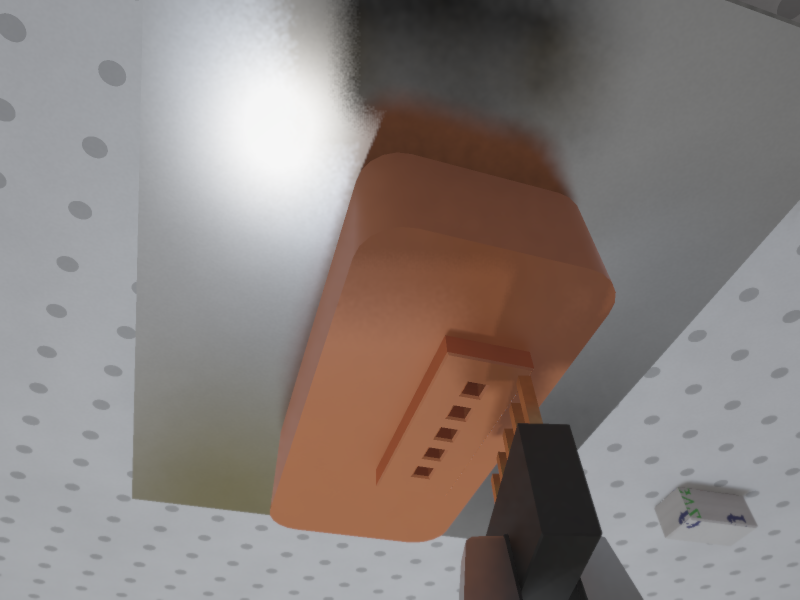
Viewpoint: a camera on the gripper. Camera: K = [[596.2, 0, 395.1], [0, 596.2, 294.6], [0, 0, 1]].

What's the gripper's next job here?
Swing the held connector's rear end 4° to the far side, pivoting on its leading end. Twist it 14° clockwise, as seen from its rear end. Shift the held connector 1.33 cm left and 0.35 cm to the far side. Then slide it straight in.
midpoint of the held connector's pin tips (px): (508, 432)
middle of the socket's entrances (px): (446, 434)
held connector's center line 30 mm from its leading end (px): (537, 572)
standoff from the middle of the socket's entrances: 0.36 cm
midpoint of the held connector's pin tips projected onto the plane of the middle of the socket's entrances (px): (506, 417)
